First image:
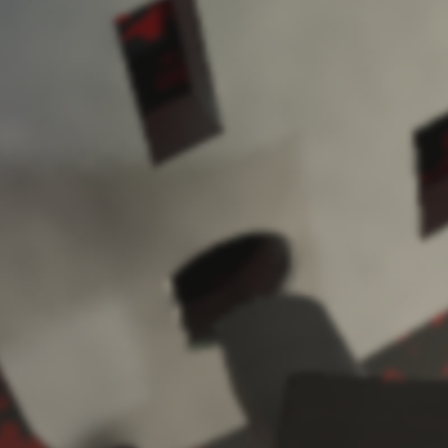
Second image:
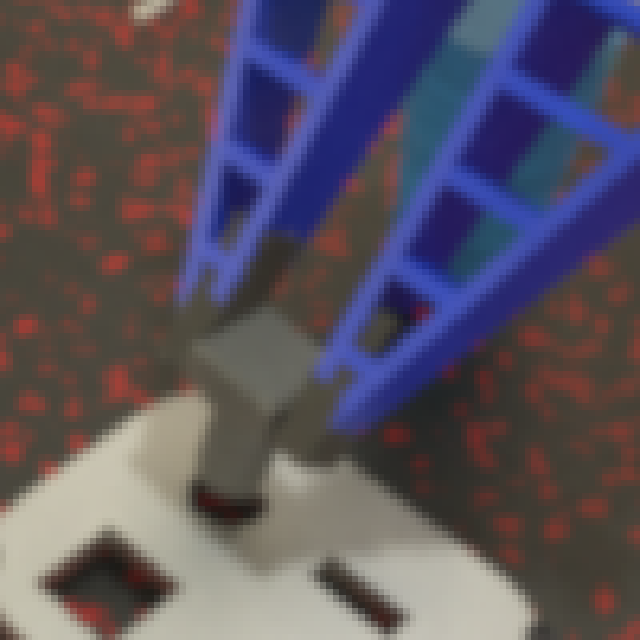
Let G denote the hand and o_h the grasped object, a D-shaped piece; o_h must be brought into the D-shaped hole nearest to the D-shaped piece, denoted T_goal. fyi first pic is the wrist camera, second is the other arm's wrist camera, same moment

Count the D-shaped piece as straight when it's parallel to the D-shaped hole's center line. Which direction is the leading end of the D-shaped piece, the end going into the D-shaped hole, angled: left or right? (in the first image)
right

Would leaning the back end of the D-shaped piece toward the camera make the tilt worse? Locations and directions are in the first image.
Yes

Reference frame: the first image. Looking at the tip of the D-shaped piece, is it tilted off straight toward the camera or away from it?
Away

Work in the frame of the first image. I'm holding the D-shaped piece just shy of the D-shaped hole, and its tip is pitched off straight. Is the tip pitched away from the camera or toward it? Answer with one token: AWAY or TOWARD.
AWAY
